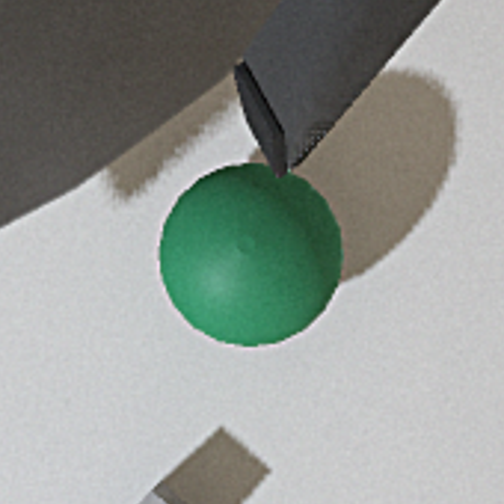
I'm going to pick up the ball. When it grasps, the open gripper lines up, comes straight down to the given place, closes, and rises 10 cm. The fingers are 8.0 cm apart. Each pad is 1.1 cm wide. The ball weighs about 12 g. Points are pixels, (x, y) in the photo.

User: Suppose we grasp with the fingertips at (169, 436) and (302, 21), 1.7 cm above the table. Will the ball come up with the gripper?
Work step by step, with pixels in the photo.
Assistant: Way in: clear.
The fingers overlap it by 1.6 cm from their tips.
Width at the pads: 3.3 cm
Once gripped, the pads press on it about 10° from head-on.
Weight: about 12 g
Center of mass: (251, 254), 0.4 cm horizontally from the middle of where it's gripped
The pads can hold that.
Answer: Yes
